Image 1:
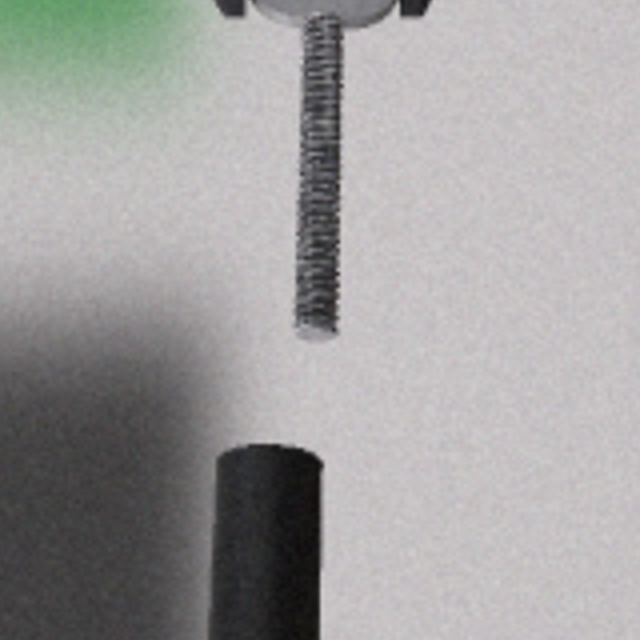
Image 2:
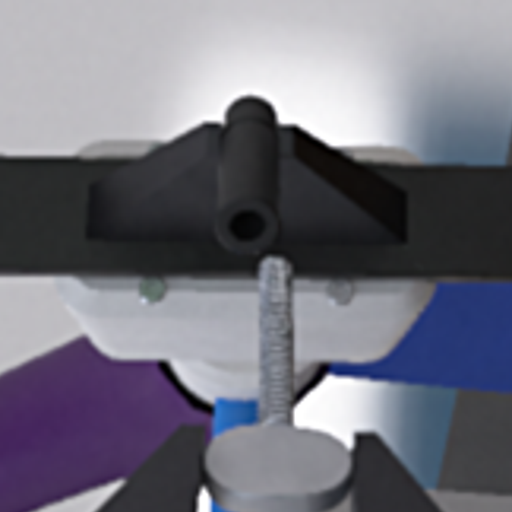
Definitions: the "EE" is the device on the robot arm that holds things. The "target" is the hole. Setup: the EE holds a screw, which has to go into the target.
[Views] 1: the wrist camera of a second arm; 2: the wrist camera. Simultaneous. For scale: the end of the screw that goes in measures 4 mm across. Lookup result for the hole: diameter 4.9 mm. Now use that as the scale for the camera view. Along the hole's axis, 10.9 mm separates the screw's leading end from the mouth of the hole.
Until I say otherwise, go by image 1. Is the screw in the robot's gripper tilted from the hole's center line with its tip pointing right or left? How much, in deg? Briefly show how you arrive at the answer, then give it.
Tip at (316, 335)
30 mm back along its center line: (322, 30)
If it were straight, that would be at (322, 30)
The difference has a component of 0.0 px right
At about 10.75 px/mm, that's 0.0 / 10.75 = 0.0 mm
Its rear end leans asin(0.0 / 30) = 0° that way
=> 0°

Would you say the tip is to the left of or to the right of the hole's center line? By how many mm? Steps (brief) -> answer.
Tip at (316, 335), hole at (269, 457)
Gap along the axis ≈ 10.9 mm
Pushed straight in, it lands at (313, 459)
Its miss has a component of 43.6 px right
Scale that way ≈ 12.1 px/mm
Offset = 43.6 / 12.1 = 3.6 mm
=> Right, 3.6 mm

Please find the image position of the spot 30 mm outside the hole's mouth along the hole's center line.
(280, 132)

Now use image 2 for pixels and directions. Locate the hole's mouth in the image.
(247, 226)

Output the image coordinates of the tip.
(275, 269)

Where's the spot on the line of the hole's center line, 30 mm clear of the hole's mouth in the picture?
(243, 365)

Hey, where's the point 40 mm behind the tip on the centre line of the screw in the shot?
(278, 497)

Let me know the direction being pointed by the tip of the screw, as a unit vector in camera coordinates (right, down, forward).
[-0.06, -0.40, 0.91]

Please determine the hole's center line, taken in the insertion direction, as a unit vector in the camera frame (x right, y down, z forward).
[-0.06, -0.40, 0.91]

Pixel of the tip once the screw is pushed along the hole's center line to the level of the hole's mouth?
(275, 224)
